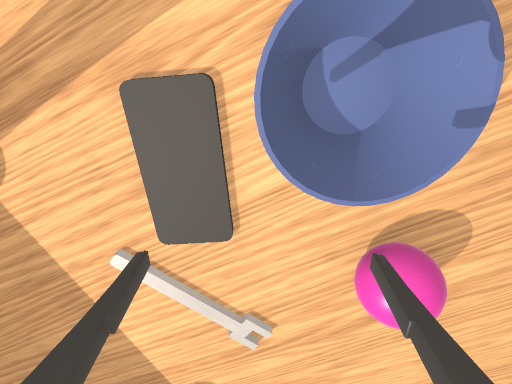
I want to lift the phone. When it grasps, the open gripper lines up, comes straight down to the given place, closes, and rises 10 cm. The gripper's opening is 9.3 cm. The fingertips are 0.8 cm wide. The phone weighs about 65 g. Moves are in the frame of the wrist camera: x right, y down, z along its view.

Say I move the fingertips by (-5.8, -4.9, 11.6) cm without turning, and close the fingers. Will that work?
Yes.

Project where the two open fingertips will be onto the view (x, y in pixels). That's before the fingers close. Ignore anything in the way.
(129, 166) and (243, 167)
